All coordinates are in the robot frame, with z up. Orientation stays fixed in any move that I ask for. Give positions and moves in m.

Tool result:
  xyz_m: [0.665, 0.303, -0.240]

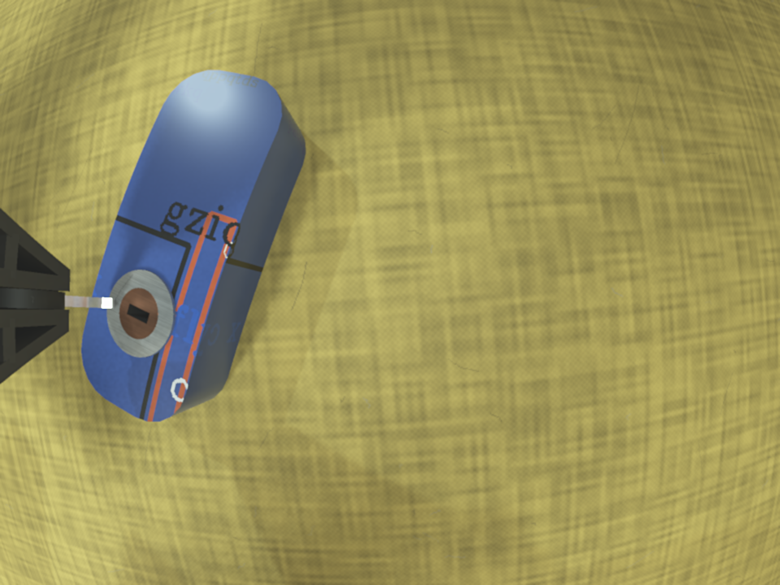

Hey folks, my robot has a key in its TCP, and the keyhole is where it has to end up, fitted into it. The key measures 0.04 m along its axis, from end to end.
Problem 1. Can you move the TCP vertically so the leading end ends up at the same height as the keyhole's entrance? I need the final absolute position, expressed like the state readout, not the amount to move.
[0.665, 0.303, -0.240]
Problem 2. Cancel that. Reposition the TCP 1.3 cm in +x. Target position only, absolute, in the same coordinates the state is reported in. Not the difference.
[0.678, 0.303, -0.240]
